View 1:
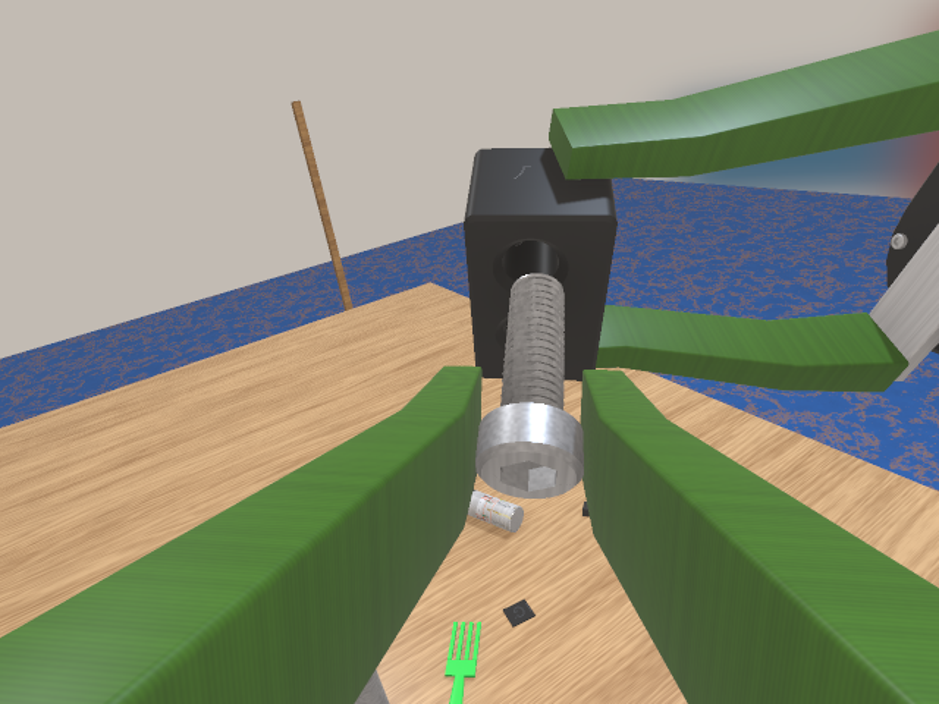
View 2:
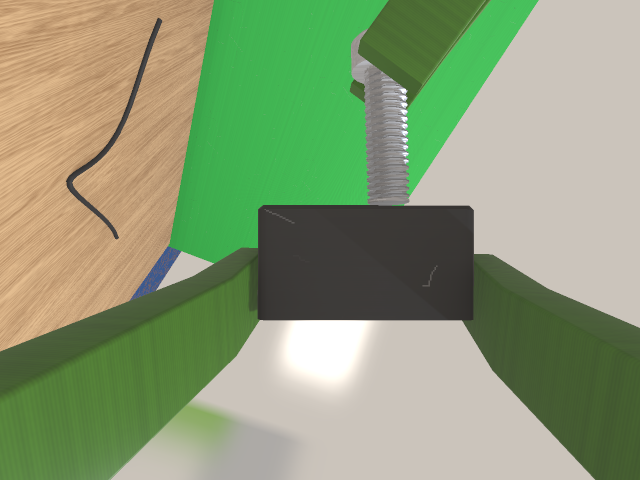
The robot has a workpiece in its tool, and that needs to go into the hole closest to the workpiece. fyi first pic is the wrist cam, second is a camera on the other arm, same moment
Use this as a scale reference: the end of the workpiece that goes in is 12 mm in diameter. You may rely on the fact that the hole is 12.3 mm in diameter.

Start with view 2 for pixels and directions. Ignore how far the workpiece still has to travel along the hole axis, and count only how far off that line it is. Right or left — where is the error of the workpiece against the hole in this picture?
Left

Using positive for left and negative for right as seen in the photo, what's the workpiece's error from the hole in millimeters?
+4.5 mm

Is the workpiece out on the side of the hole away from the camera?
No

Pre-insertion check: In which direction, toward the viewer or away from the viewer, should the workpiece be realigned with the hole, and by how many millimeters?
Away from the viewer, 2.6 mm
